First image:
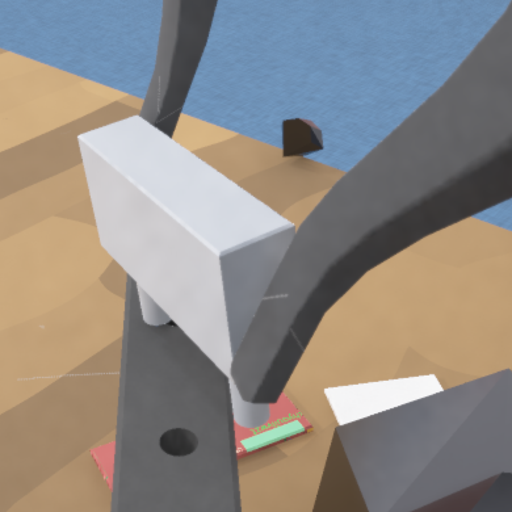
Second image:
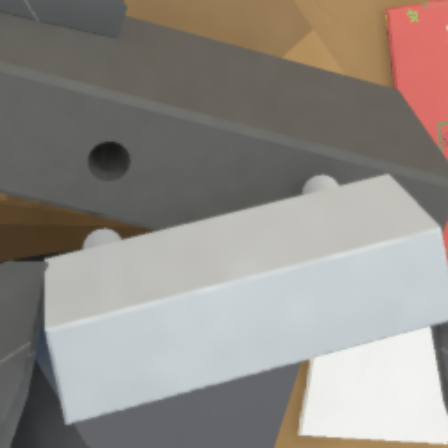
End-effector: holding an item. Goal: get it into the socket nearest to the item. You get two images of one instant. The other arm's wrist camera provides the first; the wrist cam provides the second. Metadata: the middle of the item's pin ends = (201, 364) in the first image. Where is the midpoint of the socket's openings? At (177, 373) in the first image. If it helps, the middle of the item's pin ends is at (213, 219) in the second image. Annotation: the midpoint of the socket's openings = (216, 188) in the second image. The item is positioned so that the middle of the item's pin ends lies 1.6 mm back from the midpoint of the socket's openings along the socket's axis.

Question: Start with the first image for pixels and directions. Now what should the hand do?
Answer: Swing the item's rear end 8.0 deg right, pivoting on its leading end. Turn it 27.8 deg clockwise, as seen from its rear end. Shift the item 4 mm left and 1 mm towards the camera. Then guide it straight in.
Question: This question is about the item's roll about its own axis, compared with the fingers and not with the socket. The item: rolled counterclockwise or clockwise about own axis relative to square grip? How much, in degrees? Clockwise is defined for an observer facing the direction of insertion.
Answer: 12.2 deg counterclockwise
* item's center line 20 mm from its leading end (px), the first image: (187, 268)
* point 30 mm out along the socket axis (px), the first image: (178, 225)
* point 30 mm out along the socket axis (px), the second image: (238, 293)
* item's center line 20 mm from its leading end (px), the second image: (234, 270)
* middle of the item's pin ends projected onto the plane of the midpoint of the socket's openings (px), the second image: (212, 214)
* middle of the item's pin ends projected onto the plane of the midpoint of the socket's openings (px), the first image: (201, 371)
